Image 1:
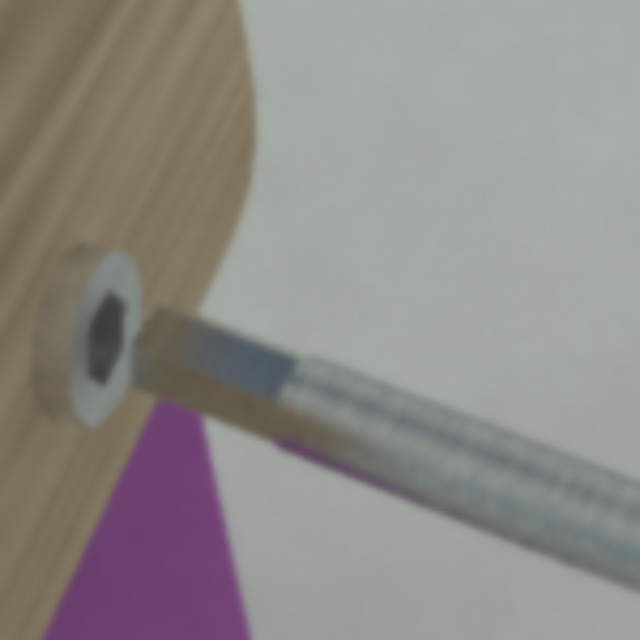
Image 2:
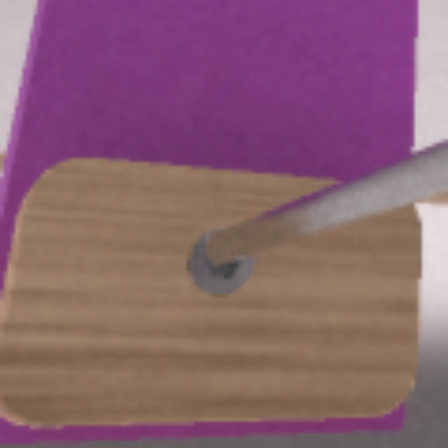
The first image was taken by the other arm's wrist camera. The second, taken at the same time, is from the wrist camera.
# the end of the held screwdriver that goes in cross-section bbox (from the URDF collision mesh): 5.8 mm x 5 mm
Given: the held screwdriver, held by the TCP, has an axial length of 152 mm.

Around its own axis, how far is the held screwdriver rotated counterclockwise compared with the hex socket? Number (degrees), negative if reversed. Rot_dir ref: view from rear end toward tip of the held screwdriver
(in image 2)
13

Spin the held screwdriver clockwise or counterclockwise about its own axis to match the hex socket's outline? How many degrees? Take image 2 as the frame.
Clockwise, 13°

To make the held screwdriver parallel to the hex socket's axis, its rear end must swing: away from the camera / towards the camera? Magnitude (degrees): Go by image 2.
Towards, 11°

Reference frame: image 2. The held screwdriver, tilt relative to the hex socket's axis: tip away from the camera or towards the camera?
Towards

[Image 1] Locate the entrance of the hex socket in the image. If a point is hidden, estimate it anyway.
(106, 338)

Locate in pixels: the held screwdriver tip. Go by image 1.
(150, 344)

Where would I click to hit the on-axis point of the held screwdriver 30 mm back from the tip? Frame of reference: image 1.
(614, 527)

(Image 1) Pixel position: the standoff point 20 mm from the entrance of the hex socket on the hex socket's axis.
(436, 395)

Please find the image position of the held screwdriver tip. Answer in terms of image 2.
(219, 249)

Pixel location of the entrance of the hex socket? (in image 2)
(223, 260)

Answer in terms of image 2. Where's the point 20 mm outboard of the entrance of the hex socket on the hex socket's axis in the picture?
(259, 242)

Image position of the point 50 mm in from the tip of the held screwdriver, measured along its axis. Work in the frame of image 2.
(399, 182)

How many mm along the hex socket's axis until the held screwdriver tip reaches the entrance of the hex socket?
2.0 mm

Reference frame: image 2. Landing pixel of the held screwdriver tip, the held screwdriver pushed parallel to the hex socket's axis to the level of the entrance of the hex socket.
(216, 251)

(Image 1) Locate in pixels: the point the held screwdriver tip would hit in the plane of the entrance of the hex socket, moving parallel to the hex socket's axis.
(118, 339)
